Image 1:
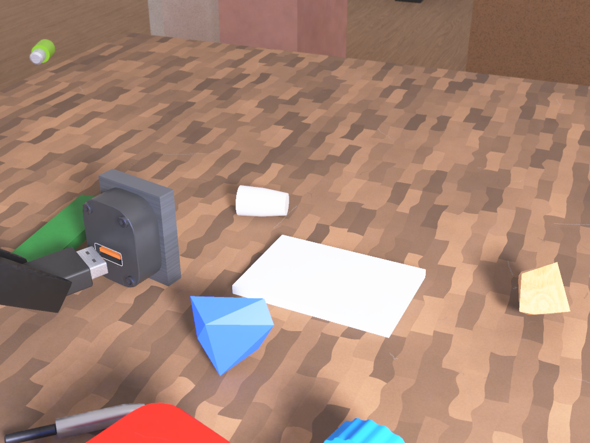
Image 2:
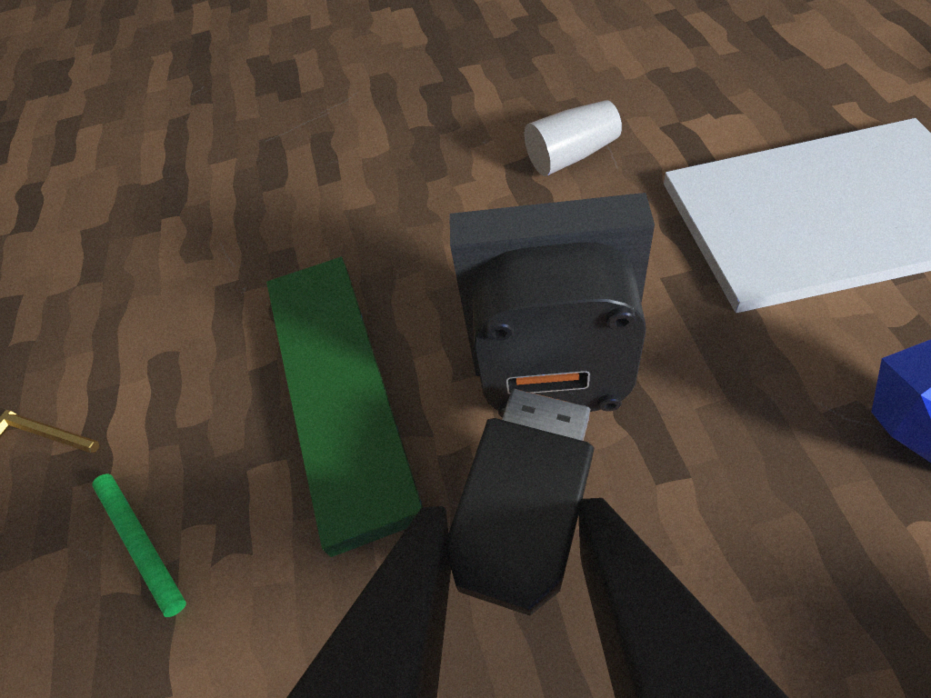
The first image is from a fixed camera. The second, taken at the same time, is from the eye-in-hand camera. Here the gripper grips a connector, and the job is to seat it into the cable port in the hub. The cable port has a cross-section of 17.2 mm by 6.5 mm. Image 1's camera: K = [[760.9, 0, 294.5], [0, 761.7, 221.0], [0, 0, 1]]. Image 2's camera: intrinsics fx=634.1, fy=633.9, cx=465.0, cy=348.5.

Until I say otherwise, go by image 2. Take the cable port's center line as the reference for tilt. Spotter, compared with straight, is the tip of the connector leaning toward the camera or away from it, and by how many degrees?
Toward the camera, 2°
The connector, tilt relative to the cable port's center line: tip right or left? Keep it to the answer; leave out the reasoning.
Right
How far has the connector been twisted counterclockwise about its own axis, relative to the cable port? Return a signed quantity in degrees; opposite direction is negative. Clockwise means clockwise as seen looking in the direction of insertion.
-2
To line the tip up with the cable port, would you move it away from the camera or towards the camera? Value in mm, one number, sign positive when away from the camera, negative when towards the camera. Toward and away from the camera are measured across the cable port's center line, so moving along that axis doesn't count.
0
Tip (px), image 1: (100, 259)
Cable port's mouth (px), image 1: (108, 254)
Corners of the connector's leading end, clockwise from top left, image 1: (91, 245), (106, 262), (108, 273), (93, 256)
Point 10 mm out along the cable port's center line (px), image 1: (92, 263)
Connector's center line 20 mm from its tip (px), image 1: (58, 274)
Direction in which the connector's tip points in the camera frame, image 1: [0.82, -0.32, 0.48]
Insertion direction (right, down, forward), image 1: [0.57, -0.40, 0.72]
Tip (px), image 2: (550, 403)
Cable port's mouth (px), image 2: (547, 383)
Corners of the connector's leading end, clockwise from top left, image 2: (511, 387), (590, 406), (588, 419), (512, 400)
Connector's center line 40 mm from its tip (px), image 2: (495, 591)
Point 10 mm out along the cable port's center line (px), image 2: (552, 423)
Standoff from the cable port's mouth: 5 mm
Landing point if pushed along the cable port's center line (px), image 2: (548, 383)
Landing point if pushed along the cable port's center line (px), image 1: (108, 254)
